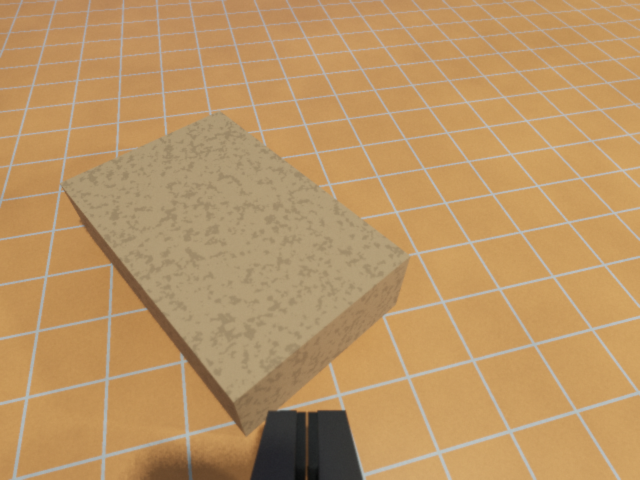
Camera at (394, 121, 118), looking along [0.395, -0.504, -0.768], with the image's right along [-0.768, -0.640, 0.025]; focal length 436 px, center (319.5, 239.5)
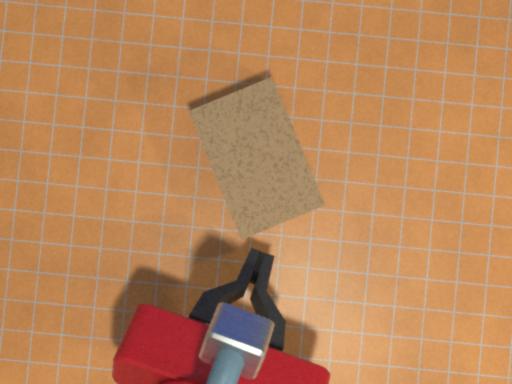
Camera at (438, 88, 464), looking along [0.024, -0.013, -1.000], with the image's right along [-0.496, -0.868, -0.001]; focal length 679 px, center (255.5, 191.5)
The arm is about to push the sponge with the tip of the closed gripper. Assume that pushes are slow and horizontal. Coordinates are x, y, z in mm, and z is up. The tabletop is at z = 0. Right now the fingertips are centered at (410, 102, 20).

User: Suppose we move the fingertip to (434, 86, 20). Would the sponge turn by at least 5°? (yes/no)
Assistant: no

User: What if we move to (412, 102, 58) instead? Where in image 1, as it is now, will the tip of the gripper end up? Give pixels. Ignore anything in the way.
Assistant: (299, 367)

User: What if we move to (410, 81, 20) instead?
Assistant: (365, 372)
